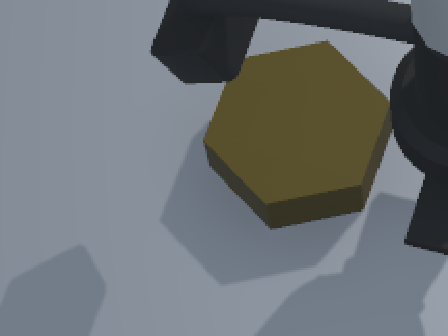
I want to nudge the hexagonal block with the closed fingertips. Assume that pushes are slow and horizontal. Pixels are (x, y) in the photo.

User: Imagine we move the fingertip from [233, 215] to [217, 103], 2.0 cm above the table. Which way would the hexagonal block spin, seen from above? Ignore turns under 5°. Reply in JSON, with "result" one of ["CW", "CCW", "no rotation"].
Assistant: {"result": "CW"}
